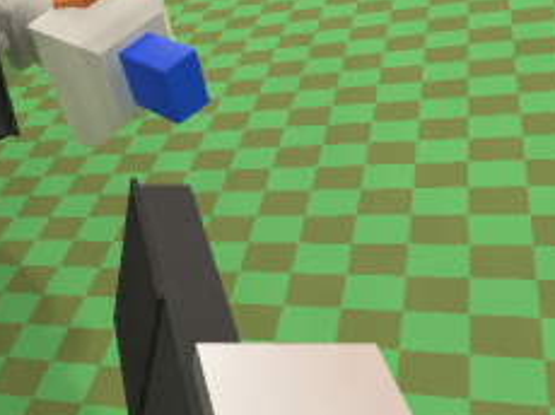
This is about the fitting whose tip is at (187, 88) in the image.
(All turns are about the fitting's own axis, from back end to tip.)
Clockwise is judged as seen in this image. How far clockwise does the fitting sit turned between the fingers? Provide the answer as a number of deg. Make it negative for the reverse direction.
-10
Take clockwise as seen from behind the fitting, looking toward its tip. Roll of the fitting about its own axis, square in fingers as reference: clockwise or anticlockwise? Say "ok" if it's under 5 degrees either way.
clockwise
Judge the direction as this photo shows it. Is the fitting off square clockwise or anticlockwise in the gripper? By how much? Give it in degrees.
10 degrees anticlockwise
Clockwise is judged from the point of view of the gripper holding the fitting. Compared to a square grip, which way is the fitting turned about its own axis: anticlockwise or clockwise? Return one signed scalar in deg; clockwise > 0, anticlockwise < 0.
10
